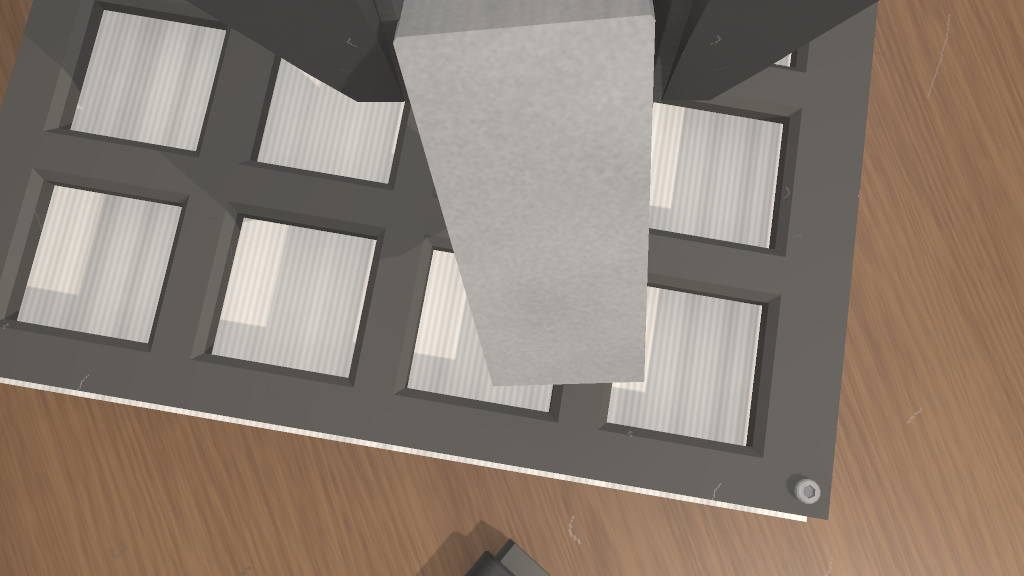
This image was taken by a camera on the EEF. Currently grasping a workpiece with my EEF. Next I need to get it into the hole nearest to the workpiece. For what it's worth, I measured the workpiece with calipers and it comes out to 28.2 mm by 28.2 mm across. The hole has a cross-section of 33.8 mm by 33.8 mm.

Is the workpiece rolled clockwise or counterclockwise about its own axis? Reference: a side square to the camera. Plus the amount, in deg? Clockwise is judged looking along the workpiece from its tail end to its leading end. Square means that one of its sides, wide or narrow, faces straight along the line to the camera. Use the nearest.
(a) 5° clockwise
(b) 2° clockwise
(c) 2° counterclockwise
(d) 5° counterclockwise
a

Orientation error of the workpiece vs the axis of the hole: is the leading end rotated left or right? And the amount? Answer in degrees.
Right, 8°

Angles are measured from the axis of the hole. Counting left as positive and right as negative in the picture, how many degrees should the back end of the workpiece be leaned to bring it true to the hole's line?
-8°

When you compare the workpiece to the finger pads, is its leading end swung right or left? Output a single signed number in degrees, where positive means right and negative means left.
6

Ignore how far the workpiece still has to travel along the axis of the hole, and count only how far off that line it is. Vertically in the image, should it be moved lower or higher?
Higher

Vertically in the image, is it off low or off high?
Low

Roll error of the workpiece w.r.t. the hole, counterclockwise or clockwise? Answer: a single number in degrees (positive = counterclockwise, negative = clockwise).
9

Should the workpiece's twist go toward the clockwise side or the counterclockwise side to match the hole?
clockwise

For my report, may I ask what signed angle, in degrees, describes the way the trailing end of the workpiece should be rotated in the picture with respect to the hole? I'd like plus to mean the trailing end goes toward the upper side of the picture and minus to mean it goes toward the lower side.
-28°
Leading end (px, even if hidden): (567, 322)
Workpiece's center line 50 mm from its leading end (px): (544, 128)
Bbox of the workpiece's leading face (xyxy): [495, 265, 641, 385]
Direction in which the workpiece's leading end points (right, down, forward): [0.12, 0.60, 0.79]

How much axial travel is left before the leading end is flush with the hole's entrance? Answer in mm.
Can't tell exactly from nearly end-on: probably 19 to 37 mm. A side view would help.
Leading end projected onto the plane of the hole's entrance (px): (557, 335)
